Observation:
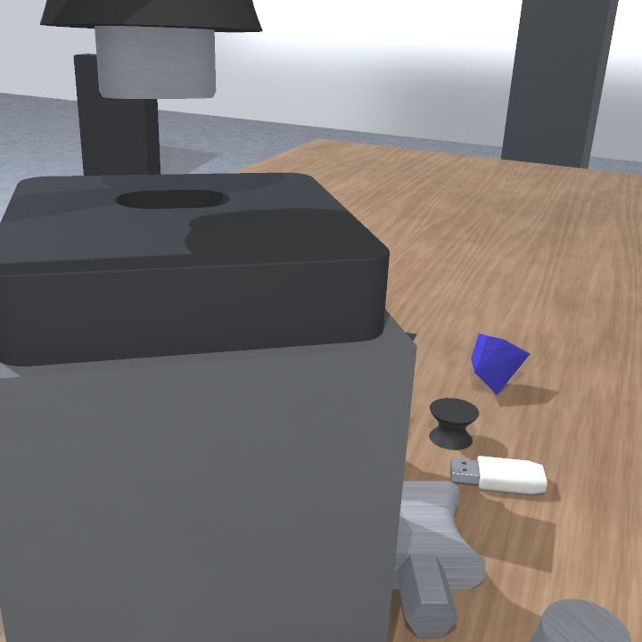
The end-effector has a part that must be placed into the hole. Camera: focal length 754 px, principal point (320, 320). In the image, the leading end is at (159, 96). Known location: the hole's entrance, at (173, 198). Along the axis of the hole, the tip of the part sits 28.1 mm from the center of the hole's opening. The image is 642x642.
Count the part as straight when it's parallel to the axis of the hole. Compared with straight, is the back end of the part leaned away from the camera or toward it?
Away from the camera
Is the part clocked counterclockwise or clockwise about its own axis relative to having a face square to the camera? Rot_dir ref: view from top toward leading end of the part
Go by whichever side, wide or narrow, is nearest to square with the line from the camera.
counterclockwise
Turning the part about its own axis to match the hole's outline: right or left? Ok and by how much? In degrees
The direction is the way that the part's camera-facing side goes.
left, 17°
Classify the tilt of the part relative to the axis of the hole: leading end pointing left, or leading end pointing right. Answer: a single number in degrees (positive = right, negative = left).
0
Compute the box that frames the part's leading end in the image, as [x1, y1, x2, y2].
[103, 95, 213, 99]
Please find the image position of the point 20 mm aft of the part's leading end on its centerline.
(155, 17)
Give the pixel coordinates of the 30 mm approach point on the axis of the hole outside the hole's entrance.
(169, 89)
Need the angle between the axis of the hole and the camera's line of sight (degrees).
75°
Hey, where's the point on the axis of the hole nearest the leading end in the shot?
(169, 97)
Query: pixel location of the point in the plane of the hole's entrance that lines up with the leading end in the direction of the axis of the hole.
(163, 198)
